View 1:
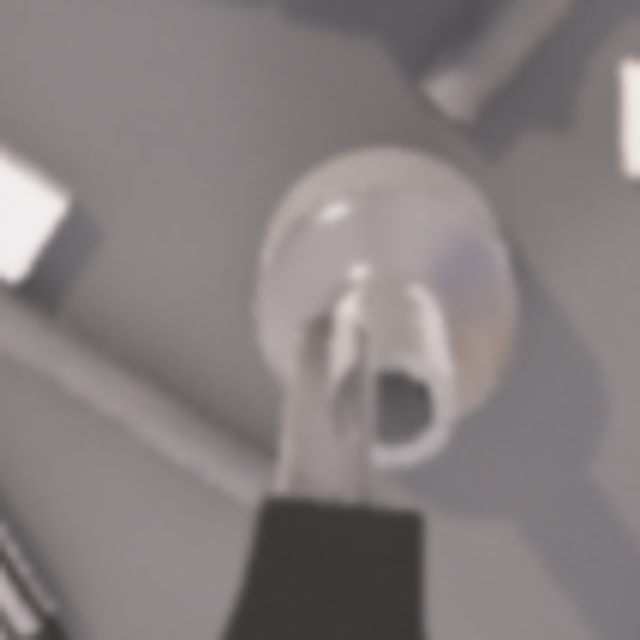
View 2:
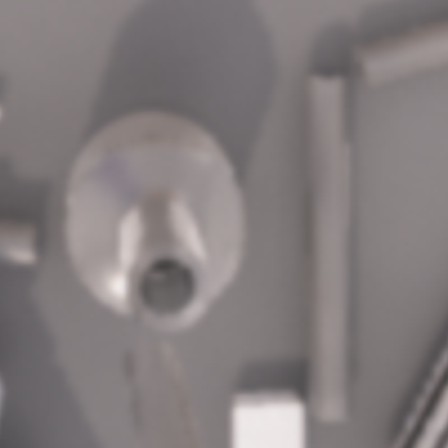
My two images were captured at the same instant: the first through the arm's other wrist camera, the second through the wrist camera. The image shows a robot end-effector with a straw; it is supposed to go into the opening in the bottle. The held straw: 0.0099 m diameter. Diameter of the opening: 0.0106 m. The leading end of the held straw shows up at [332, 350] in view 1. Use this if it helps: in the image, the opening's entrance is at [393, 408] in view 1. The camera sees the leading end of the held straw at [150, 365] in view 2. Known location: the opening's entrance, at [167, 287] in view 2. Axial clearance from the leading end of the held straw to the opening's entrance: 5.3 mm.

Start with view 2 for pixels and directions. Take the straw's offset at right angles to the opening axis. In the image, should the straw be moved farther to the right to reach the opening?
Yes
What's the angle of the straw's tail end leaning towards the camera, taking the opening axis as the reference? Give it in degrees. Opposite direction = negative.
1
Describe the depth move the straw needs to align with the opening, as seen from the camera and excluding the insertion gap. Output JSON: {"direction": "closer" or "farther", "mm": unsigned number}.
{"direction": "closer", "mm": 11.3}
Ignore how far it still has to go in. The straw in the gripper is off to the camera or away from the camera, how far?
Away from the camera, 11.3 mm.
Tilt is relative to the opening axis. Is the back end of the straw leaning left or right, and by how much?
Right, 3°
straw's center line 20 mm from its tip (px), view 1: [329, 419]
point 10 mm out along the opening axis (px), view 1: [395, 438]
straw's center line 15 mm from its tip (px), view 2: [158, 401]
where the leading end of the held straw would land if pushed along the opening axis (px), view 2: [148, 353]
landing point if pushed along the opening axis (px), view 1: [333, 336]
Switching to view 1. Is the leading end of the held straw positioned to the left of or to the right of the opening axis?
left
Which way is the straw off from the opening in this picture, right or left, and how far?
Left, 7.5 mm
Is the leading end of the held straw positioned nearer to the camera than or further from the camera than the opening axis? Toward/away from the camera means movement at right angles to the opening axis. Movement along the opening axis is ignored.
nearer
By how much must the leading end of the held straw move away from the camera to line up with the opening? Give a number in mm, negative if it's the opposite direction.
9.9
